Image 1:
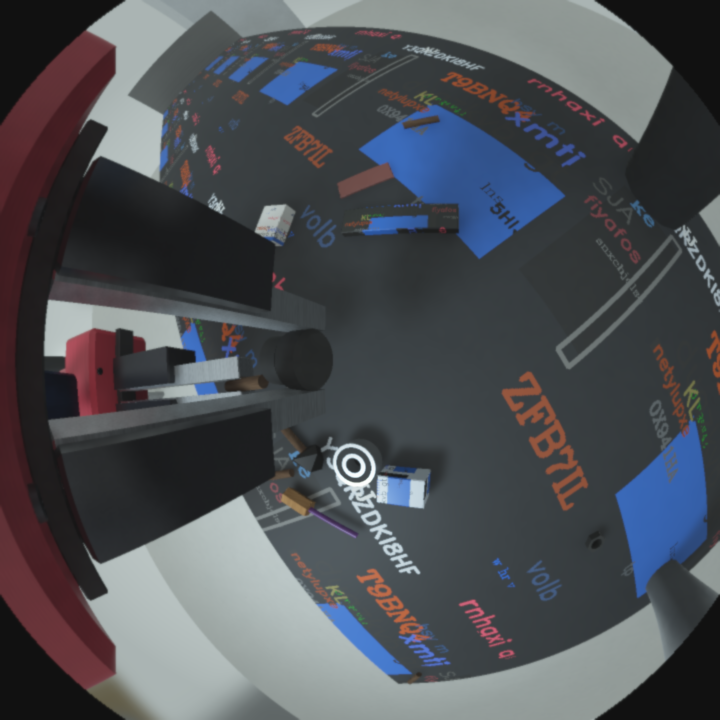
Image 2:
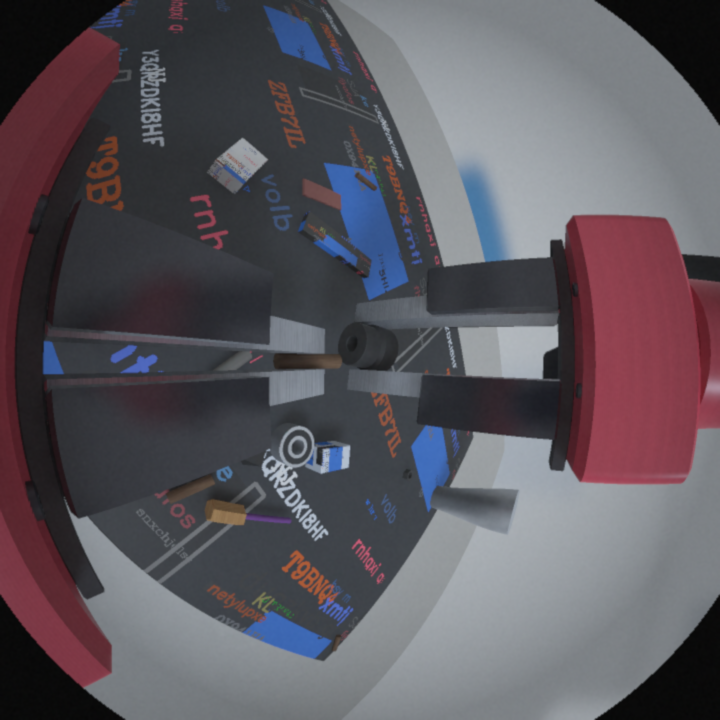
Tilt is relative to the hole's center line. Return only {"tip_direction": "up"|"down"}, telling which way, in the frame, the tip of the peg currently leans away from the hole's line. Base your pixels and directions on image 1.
{"tip_direction": "up"}

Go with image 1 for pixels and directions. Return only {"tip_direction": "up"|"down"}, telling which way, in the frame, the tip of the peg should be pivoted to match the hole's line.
{"tip_direction": "down"}

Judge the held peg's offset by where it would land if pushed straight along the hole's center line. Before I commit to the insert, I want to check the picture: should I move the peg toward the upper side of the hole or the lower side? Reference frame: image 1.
Move it toward the upper side in the picture.

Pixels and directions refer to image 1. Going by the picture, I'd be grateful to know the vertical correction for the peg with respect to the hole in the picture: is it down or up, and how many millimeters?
Up, 10.3 mm

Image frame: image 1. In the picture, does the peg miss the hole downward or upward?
It misses downward in the picture.
